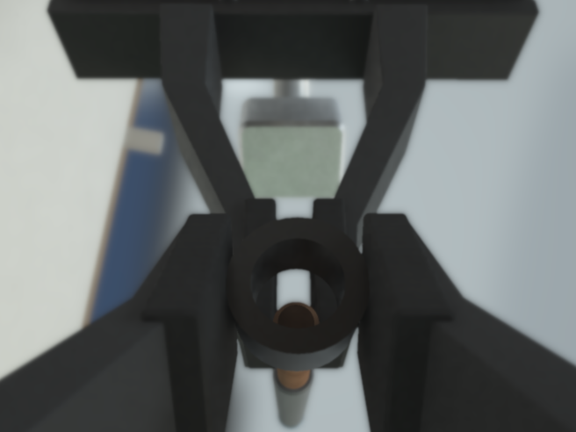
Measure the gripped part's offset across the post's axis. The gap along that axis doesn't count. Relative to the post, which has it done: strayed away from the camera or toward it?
away
